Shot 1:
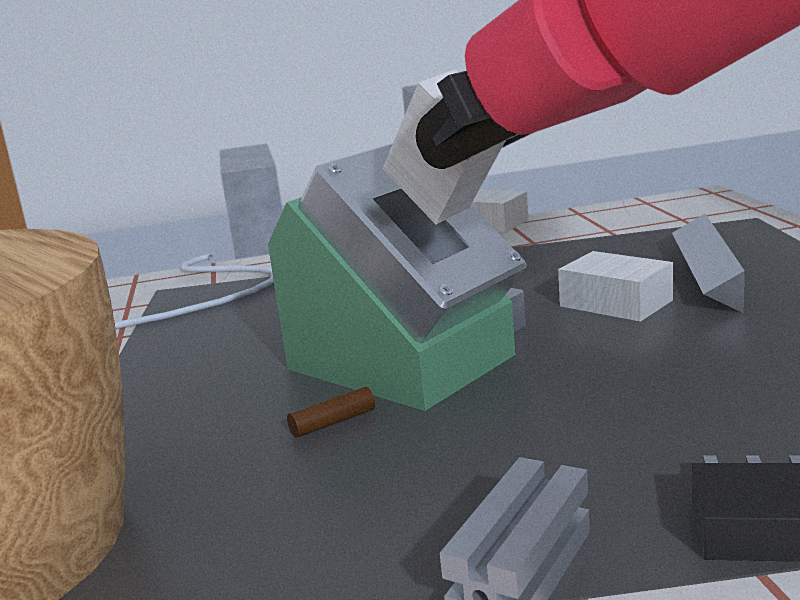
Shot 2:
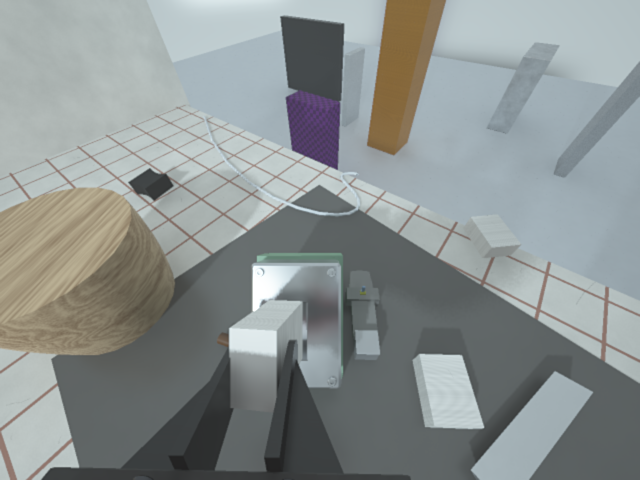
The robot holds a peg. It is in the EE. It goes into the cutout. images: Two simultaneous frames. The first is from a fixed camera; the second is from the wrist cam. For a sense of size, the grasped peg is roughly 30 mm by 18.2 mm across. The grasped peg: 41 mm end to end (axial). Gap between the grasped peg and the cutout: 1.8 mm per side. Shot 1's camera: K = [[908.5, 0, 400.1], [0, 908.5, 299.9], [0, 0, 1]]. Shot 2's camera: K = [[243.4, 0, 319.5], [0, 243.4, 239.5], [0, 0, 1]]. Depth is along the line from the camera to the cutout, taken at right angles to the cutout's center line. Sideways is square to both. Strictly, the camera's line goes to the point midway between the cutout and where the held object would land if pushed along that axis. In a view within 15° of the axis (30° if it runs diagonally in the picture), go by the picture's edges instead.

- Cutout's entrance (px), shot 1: [422, 222]
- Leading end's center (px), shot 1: [426, 188]
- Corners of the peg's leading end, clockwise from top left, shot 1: [382, 168], [417, 153], [469, 207], [435, 224]
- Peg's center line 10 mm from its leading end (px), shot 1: [435, 169]
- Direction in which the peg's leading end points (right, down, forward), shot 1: [-0.30, 0.58, 0.76]
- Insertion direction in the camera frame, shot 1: [-0.40, 0.62, 0.67]
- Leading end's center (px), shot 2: [285, 328]
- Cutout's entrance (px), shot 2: [288, 331]
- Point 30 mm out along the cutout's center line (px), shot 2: [277, 356]
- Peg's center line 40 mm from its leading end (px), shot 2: [254, 368]
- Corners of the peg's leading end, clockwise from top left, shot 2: [269, 300], [302, 301], [302, 357], [269, 355]
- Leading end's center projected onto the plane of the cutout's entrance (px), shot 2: [289, 320]
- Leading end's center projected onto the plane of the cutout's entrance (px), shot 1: [412, 210]
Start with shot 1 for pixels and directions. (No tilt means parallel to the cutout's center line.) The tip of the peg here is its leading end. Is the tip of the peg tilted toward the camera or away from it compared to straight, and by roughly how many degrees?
Away from the camera, 7°
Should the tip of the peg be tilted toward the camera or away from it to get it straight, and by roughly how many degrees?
Toward the camera, 7°
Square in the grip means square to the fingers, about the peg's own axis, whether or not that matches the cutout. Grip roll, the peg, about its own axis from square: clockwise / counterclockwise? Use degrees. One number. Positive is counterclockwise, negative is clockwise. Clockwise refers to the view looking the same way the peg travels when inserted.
0
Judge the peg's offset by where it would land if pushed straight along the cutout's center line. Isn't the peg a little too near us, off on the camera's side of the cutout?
No
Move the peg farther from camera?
No
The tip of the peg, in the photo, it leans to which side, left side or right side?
right
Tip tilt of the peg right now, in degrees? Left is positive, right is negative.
-4°
